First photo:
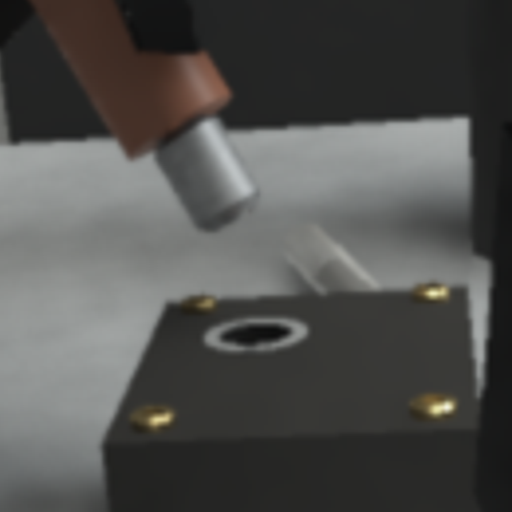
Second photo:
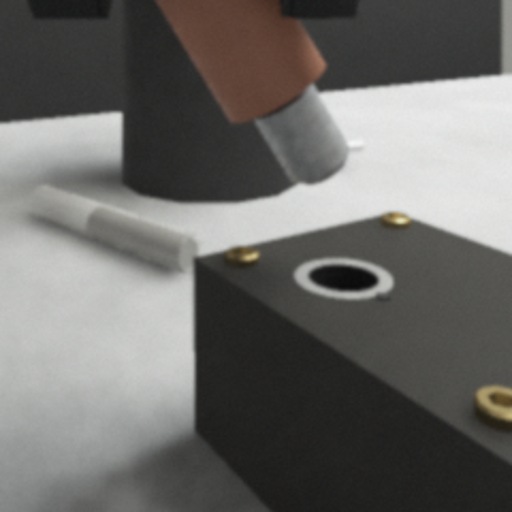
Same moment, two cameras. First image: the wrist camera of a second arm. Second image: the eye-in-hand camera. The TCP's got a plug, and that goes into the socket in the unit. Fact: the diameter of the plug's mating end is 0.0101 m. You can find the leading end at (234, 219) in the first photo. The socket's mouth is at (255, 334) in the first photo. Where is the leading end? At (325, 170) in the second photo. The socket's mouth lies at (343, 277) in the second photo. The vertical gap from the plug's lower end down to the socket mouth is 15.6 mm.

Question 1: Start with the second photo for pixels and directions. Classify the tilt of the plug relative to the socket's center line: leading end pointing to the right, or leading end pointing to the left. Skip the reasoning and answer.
Right
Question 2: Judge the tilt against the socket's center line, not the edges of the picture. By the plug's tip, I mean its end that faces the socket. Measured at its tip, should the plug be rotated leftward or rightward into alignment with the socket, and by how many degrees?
Leftward, 30°
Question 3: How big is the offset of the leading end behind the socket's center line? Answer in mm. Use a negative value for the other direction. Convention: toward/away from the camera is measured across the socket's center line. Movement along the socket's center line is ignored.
0
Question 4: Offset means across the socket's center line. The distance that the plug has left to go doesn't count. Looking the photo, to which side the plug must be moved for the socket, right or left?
Right
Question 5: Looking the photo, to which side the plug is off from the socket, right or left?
Left
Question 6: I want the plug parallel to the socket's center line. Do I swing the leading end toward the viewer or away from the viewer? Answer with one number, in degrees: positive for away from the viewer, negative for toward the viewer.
-10
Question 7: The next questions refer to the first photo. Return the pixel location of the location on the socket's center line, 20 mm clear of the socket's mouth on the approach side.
(244, 189)
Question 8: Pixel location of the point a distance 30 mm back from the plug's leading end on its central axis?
(116, 23)
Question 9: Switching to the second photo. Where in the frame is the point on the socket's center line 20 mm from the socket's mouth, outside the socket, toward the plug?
(343, 142)
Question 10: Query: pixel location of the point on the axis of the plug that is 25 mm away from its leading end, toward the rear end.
(238, 27)
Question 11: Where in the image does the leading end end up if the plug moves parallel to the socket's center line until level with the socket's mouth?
(325, 275)
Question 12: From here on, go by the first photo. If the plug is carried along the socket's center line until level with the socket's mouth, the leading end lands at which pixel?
(243, 330)
